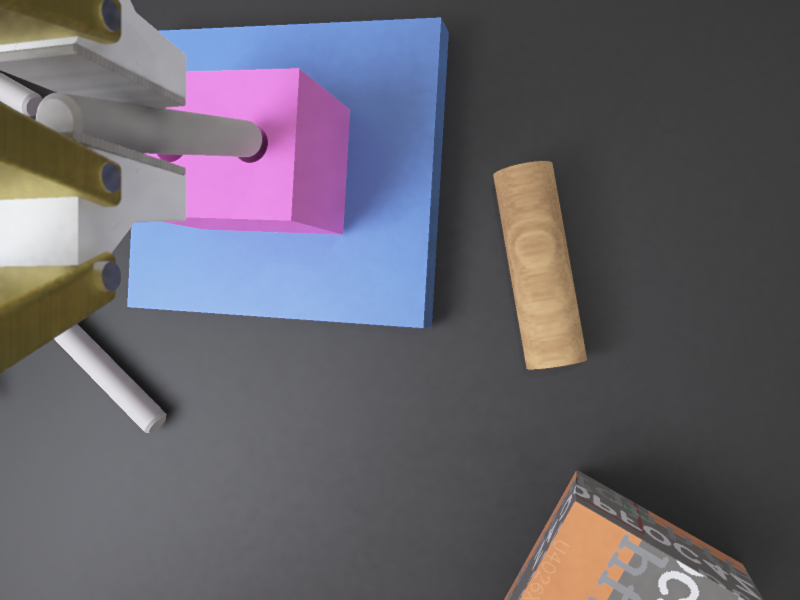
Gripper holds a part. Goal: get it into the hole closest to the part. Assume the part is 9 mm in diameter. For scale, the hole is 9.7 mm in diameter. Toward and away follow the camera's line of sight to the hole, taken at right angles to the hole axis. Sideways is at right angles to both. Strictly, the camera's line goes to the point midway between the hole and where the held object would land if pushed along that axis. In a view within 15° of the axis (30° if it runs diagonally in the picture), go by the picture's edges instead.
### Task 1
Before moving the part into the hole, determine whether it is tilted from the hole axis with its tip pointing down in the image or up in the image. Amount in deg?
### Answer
Up, 9°
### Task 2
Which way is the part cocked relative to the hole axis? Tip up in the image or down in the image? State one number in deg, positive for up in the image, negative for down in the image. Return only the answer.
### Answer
9
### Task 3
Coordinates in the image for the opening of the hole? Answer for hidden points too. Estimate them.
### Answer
(250, 143)
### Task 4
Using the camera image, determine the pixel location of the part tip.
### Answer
(247, 138)
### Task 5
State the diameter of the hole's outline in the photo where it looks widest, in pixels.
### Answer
38 px
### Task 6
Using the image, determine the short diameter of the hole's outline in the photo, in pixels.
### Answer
34 px
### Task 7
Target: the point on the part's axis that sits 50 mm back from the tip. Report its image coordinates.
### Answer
(119, 127)
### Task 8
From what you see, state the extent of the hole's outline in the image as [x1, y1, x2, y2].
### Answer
[233, 125, 267, 162]
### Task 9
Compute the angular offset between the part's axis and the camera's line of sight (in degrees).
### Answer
27°
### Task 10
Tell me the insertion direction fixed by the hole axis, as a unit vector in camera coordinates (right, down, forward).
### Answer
[0.26, 0.00, 0.97]
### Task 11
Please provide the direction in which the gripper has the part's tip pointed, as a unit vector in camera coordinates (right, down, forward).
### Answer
[0.25, -0.18, 0.95]
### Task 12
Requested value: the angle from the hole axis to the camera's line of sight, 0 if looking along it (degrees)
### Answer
30°
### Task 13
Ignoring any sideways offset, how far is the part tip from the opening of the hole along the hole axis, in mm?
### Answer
3.4 mm
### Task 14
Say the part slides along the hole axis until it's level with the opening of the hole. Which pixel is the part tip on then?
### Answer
(253, 141)
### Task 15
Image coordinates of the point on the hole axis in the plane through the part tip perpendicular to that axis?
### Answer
(244, 141)
